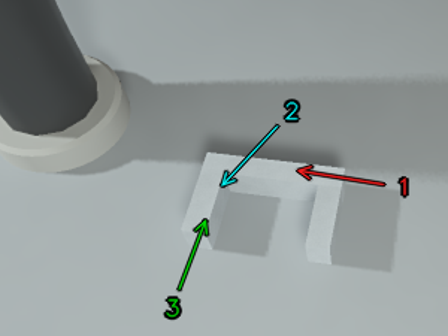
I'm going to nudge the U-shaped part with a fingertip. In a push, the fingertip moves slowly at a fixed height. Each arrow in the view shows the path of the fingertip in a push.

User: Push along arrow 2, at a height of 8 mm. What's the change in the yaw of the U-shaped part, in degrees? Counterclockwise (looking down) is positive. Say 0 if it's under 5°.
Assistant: 22
